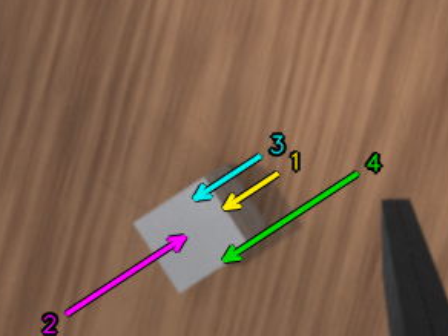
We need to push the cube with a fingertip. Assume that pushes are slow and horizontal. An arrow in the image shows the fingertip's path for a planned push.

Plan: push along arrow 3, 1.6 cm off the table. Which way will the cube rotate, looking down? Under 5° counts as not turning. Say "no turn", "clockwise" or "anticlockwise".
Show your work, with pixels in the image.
The push goes from (259, 156) to (195, 197).
In the image, it goes mostly left.
The center of mass is at (205, 223).
The push's line passes above the center of mass.
Pushing left, above the center of mass, turns it counterclockwise.
Answer: anticlockwise
